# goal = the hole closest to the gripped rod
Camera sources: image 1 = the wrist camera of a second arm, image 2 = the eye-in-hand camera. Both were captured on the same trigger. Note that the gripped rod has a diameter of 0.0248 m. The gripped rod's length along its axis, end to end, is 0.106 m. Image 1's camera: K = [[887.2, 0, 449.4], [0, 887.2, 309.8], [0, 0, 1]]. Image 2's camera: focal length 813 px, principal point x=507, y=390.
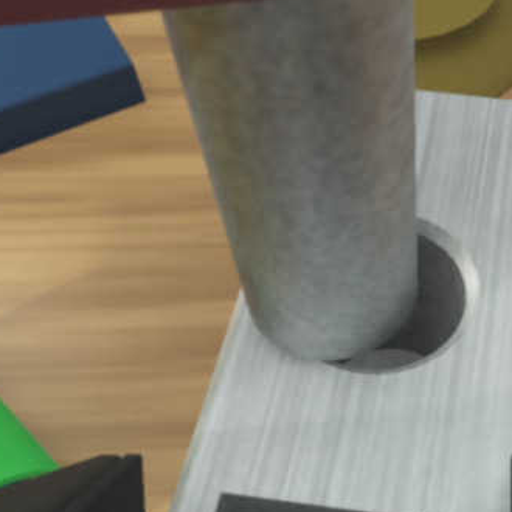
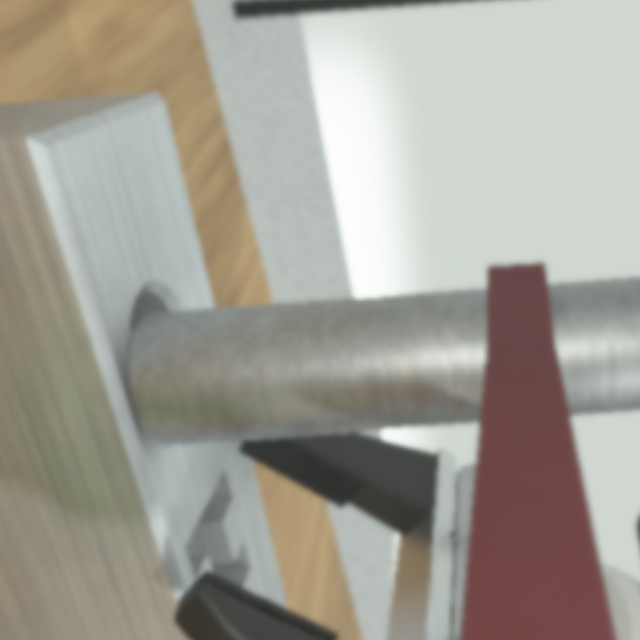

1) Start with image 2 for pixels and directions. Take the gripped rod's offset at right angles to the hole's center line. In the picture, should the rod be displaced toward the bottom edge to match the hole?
No
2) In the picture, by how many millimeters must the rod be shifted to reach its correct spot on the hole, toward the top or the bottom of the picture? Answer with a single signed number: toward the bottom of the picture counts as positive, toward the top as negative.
-4 mm
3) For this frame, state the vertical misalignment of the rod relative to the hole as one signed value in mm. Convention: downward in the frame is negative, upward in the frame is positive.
-4 mm
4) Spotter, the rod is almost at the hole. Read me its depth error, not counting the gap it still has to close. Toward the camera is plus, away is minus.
+5 mm
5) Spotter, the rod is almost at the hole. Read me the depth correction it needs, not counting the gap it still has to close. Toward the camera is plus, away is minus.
-5 mm
